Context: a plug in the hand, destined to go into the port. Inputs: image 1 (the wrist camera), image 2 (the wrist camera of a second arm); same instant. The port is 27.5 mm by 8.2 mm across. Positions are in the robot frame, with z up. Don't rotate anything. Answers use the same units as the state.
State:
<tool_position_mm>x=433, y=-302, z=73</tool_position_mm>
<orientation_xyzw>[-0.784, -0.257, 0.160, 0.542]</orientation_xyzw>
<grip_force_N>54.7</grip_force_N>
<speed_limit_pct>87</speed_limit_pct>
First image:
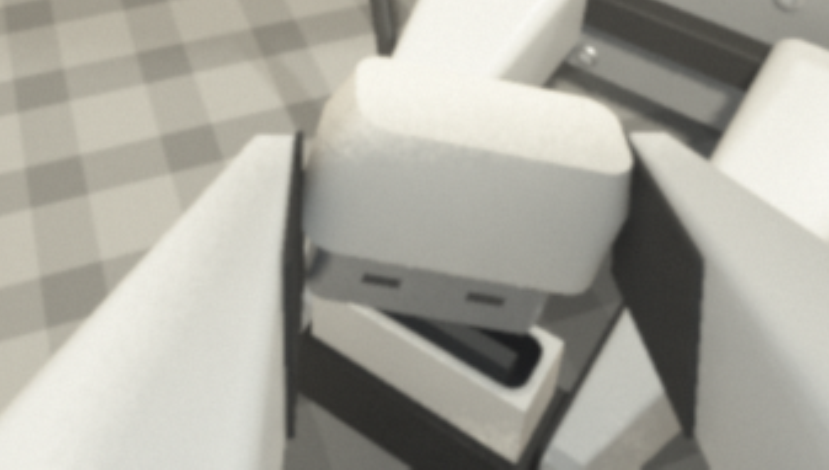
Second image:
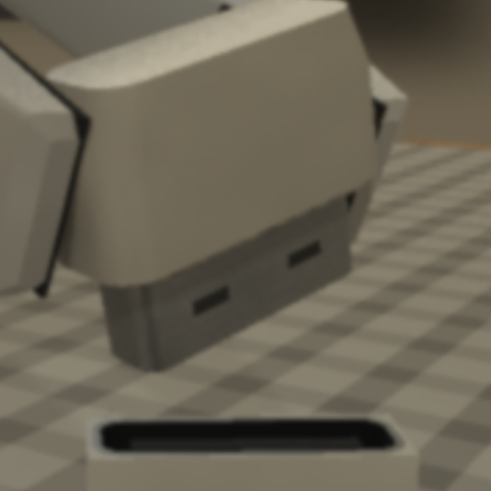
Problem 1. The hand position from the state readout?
x=433, y=-302, z=73
